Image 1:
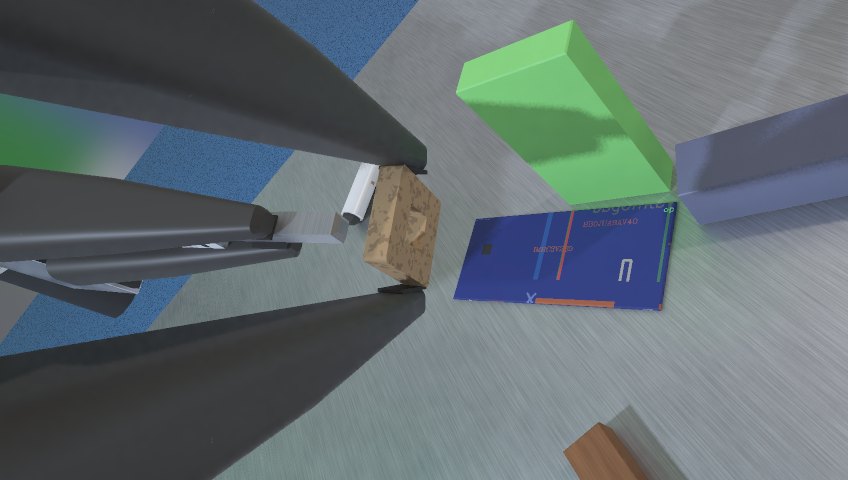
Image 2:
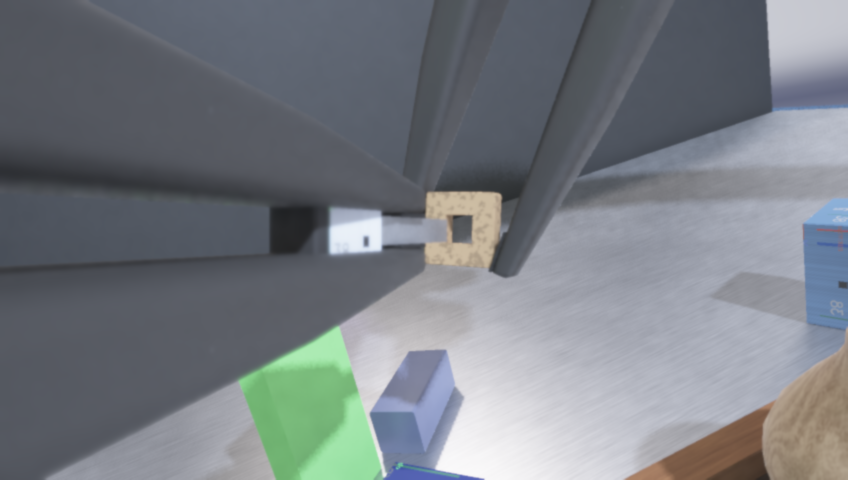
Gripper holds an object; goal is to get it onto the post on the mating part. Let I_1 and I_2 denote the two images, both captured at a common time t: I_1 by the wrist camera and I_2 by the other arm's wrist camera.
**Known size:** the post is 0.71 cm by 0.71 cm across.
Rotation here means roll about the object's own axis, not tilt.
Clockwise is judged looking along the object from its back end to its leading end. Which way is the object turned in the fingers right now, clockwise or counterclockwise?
Clockwise
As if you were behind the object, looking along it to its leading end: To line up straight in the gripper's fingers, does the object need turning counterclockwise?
Yes
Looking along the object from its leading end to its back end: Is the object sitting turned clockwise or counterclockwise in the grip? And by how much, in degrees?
20° counterclockwise
